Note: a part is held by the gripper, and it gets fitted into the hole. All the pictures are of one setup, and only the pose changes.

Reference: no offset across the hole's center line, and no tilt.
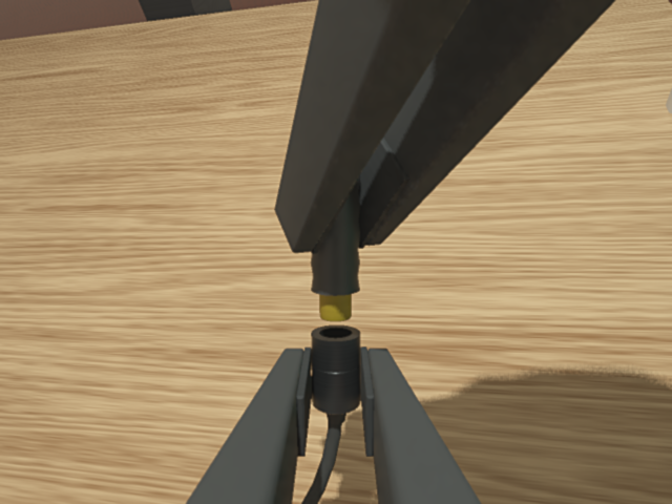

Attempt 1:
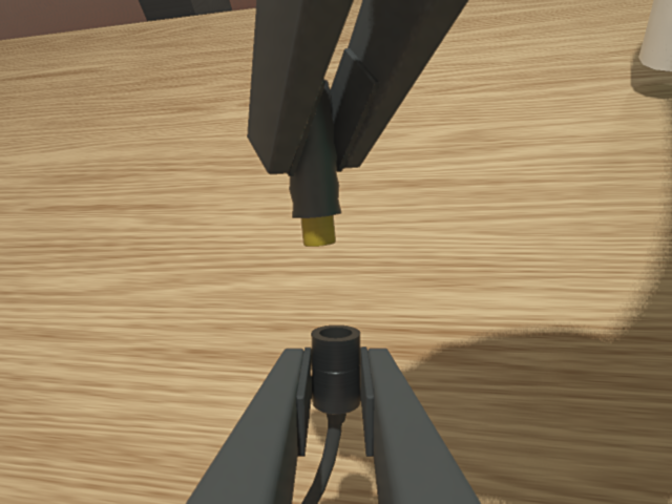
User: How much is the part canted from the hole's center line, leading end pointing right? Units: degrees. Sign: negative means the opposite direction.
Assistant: 5
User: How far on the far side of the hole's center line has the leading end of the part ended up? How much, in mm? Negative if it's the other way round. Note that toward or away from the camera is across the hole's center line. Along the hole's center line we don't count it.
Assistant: 1.1
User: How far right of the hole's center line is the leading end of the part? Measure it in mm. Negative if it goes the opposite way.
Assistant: -4.8
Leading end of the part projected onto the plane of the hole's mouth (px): (320, 331)
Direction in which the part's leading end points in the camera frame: [0.09, 0.98, 0.16]

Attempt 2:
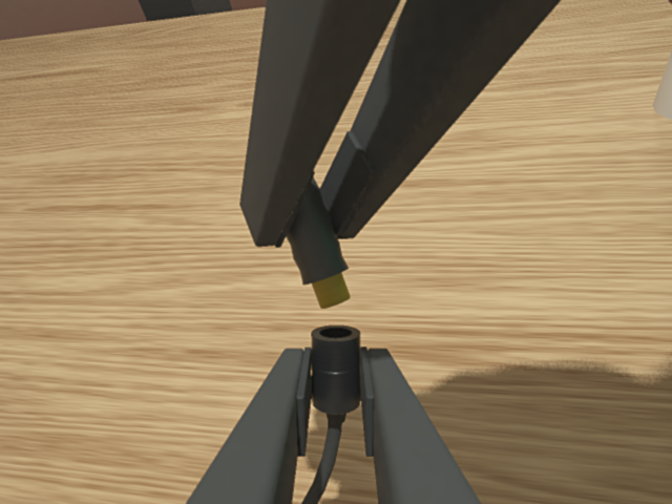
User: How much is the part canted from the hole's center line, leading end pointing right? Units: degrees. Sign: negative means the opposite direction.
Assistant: 20
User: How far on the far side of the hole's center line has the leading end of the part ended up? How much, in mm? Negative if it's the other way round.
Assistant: 0.0
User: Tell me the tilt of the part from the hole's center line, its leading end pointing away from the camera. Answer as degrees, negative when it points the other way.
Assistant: -7
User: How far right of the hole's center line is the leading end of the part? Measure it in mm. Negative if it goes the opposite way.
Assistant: 0.1
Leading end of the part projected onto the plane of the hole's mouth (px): (335, 332)
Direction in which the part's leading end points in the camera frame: [0.34, 0.94, 0.04]

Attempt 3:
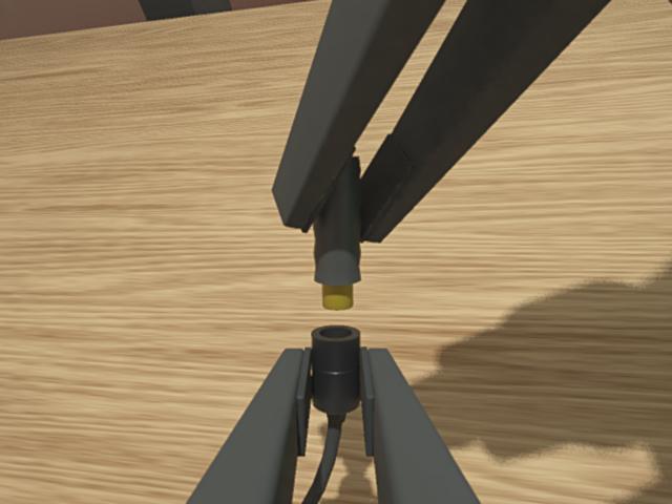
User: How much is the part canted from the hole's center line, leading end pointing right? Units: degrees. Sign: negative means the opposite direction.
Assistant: 0
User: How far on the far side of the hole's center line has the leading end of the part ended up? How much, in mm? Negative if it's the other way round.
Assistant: 5.2
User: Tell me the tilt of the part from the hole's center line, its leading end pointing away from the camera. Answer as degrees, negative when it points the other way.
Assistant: 2
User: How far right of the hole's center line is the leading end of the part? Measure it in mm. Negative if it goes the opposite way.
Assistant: 0.7
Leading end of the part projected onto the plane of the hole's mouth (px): (338, 327)
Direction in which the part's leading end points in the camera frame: [0.01, 0.98, 0.19]

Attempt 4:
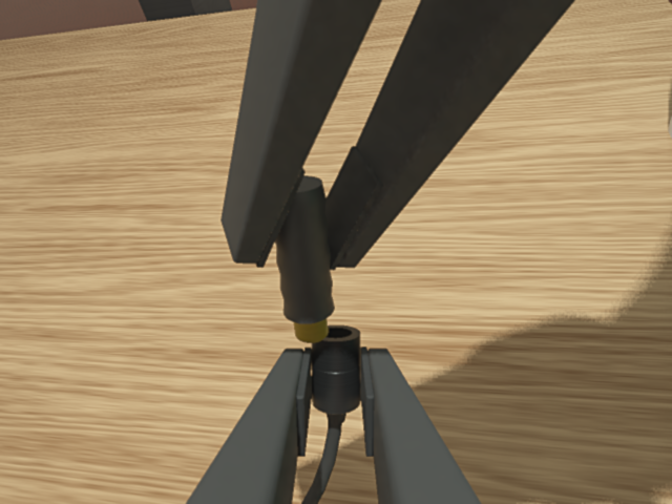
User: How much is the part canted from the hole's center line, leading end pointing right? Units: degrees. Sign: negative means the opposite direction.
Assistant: 4
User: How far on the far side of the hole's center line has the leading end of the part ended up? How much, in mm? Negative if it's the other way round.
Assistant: -5.0
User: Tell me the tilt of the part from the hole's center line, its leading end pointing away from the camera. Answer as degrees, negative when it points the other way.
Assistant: 17
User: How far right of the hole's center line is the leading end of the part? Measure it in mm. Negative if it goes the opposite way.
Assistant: -7.6
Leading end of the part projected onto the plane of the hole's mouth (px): (311, 338)
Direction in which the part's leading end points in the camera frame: [0.07, 0.89, 0.45]
